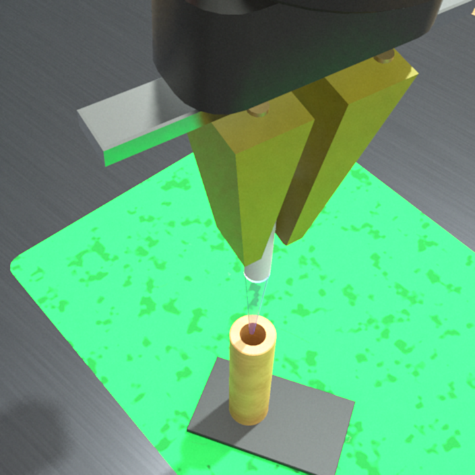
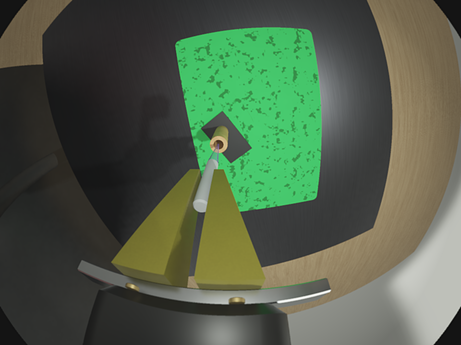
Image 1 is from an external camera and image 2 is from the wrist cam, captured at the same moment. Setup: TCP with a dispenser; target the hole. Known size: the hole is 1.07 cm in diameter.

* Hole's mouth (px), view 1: [252, 334]
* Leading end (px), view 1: [251, 332]
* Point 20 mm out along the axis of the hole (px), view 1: [254, 307]
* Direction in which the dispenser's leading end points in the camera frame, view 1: [-0.02, 0.56, 0.83]
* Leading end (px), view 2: [218, 144]
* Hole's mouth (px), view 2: [218, 144]
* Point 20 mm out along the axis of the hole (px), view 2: [217, 150]
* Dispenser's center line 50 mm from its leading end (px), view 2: [211, 166]
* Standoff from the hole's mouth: 1.1 mm
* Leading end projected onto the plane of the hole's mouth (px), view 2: [218, 144]
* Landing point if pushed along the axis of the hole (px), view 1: [251, 333]
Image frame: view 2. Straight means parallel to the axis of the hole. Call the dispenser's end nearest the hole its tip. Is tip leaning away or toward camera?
toward
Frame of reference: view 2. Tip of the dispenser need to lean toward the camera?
No
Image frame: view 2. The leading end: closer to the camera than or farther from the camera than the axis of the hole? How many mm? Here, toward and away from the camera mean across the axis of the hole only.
Closer, 0.4 mm
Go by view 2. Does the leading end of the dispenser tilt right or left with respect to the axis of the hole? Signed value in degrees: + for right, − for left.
1
